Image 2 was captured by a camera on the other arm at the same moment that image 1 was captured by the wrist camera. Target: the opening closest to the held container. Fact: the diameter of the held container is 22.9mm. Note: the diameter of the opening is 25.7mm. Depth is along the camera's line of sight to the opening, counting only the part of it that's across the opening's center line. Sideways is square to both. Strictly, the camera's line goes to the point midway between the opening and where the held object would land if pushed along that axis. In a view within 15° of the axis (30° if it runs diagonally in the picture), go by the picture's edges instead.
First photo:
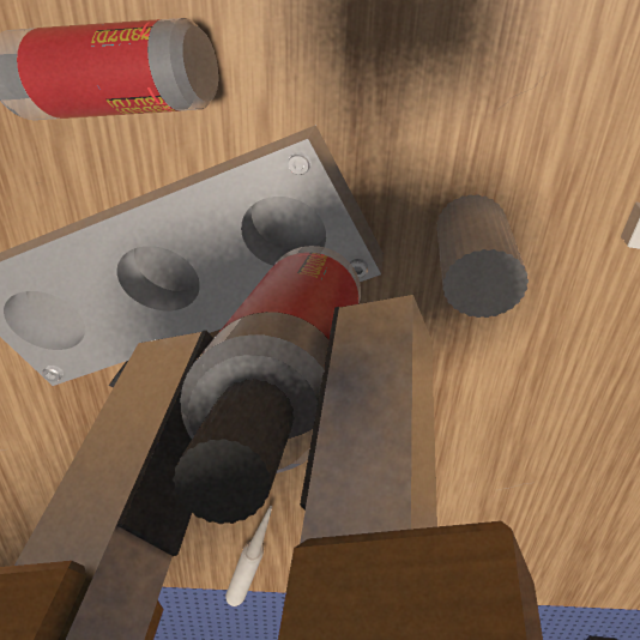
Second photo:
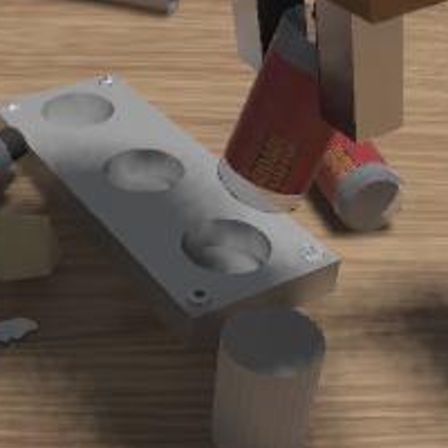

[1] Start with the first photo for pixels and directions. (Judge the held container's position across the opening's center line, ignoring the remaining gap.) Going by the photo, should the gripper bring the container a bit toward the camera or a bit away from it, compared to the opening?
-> A bit away from the camera, 7.7 mm.
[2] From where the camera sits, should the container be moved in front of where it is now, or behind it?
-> behind
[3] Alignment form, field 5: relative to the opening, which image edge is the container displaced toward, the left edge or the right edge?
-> Right edge
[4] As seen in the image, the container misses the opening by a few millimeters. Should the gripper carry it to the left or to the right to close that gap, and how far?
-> To the left, 13.0 mm
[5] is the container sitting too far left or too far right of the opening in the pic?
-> too far right
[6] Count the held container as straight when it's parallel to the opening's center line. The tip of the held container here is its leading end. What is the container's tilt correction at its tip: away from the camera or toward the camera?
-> The tip needs 15.9° toward the camera.
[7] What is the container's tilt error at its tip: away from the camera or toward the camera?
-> The tip is off by 15.9° away from the camera.
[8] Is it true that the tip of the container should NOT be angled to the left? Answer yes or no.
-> no
